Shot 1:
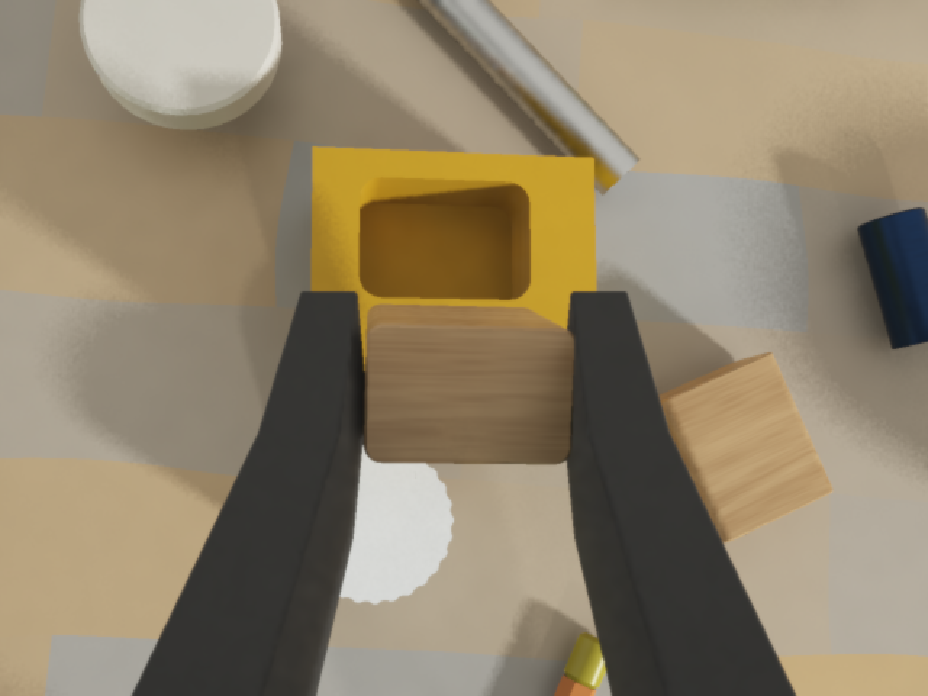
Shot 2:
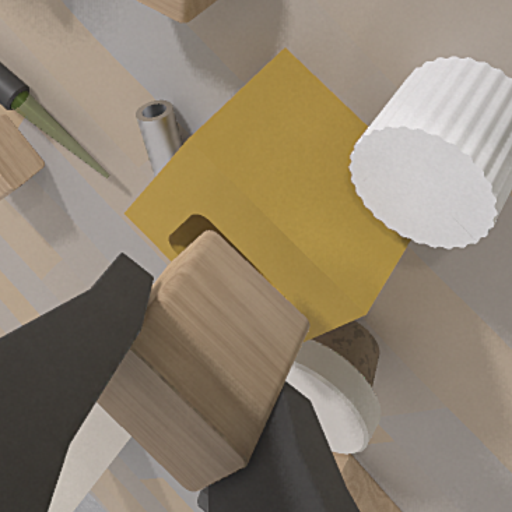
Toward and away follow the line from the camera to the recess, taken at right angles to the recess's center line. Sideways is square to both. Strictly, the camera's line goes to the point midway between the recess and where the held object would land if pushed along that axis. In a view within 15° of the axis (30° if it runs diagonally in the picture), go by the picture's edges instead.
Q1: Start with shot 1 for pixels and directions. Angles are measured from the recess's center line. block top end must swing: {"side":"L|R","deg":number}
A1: {"side":"R","deg":2}
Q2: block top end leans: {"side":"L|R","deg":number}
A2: {"side":"L","deg":2}
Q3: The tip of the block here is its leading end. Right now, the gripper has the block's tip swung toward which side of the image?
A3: Right
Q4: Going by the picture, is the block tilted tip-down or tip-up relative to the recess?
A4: tip-up
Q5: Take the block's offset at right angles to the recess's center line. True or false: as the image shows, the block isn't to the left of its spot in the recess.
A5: False
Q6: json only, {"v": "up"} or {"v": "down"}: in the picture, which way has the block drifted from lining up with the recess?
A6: {"v": "down"}
